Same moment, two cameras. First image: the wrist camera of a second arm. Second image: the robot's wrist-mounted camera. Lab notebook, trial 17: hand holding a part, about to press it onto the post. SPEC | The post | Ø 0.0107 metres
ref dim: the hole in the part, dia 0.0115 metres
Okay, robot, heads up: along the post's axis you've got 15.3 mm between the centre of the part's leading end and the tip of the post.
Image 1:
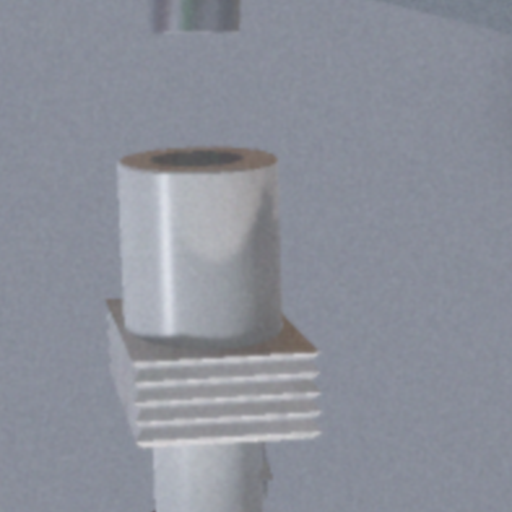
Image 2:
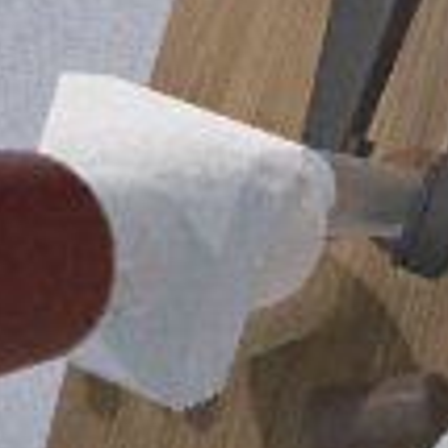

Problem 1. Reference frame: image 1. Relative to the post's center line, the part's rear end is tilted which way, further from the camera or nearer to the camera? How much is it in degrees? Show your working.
If it were straight, the part would be seen about 95° from end-on
It's seen about 99° from end-on
Its rear end leans 99 - 95 = 4° further from the camera, so its leading end points nearer to the camera
Answer: 4° further
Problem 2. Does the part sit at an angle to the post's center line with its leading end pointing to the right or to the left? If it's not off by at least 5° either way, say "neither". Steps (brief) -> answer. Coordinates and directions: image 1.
Leading end at [196, 158]
30 mm back along its center line: [204, 393]
If it were straight, that would be at [191, 398]
The difference has a component of 13.6 px to the right
At about 8.19 px/mm, that's 13.6 / 8.19 = 1.7 mm
Its rear end leans asin(1.7 / 30) = 3° that way, so its leading end points to the left
Answer: neither
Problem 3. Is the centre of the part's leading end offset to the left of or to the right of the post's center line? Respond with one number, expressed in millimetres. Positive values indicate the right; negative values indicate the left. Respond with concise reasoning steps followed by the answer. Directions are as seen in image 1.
Leading end at [196, 158], post at [193, 33]
Gap along the axis ≈ 15.3 mm
Pushed straight on, it lands at [198, 33]
Its miss has a component of 5.6 px to the right
Scale that way ≈ 8.49 px/mm
Offset = 5.6 / 8.49 = 0.7 mm
Answer: +0.7
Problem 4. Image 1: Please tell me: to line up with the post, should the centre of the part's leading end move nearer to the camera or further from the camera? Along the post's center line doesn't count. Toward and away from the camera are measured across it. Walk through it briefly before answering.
Image 1: leading end at [196, 158], post at [193, 33]
Image 2: leading end at [242, 220], post at [294, 190]
Let g be the gap along the axis, d the offset away from image 1's camera, and s the offset to the right in image 1
s ≈ 0.7 mm
In image 1 it looks 15.4 mm out along the axis: 1.0 g + 0.03 d = 15.4
In image 2 it looks 4.0 mm across the axis (down is positive): 1.0 d + 0.04 s = 4.0
Solving: g = 15.3 mm, d = 4.0 mm
Answer: nearer
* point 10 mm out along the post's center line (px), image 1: [191, 117]
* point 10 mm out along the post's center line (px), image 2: [261, 186]
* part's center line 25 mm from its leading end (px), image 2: [145, 236]
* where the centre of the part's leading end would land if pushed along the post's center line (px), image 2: [294, 223]
